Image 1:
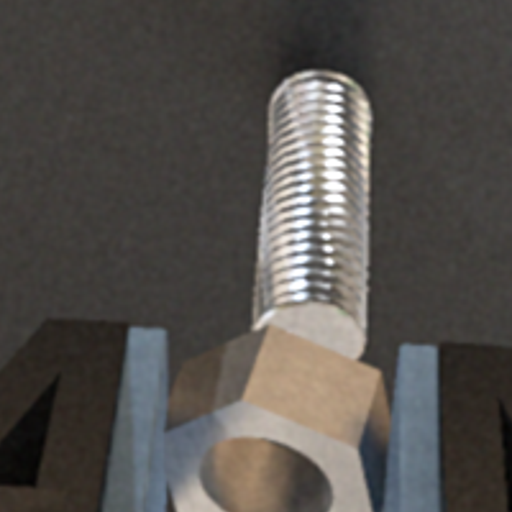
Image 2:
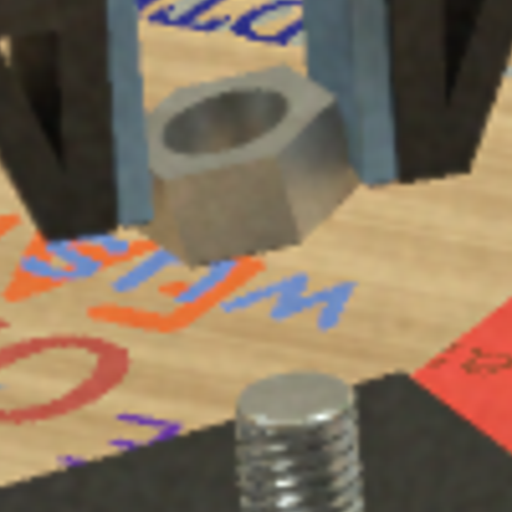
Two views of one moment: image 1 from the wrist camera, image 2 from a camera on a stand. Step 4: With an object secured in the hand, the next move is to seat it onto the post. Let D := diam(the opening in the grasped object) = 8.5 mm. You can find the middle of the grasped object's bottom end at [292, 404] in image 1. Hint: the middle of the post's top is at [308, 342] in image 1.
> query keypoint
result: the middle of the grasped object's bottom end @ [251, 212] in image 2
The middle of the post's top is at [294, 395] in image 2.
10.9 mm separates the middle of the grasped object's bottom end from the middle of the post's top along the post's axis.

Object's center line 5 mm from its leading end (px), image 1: [272, 463]
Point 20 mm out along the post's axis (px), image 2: [276, 112]
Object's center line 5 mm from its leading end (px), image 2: [232, 145]
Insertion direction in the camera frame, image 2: [0.02, 0.96, 0.30]
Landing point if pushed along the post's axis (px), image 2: [261, 364]
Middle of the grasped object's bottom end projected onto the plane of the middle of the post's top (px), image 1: [299, 285]
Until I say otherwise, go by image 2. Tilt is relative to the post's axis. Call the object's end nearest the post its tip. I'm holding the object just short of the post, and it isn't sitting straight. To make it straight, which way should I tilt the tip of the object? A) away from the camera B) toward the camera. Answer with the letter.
B
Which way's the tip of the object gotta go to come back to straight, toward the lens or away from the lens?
Toward
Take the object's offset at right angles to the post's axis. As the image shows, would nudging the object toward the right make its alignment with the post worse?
No
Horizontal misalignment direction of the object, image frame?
left
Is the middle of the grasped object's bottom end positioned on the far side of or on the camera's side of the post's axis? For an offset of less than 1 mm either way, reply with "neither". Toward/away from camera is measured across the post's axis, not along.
Far side
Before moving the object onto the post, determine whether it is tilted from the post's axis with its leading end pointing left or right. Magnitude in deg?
11° right
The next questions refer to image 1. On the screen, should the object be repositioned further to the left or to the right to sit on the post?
It should be repositioned further to the right.
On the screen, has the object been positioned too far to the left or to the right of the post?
It has been positioned too far to the left.
